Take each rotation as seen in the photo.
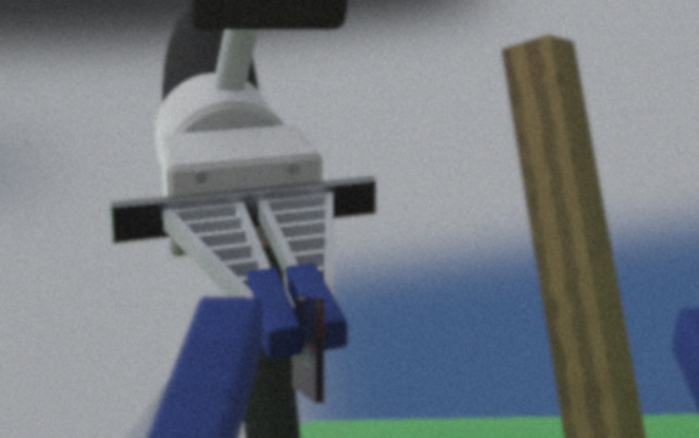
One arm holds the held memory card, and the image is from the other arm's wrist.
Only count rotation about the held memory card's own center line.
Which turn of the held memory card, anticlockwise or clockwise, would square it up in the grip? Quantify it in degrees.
Anticlockwise, 6 deg

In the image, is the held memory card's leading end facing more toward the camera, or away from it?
Toward
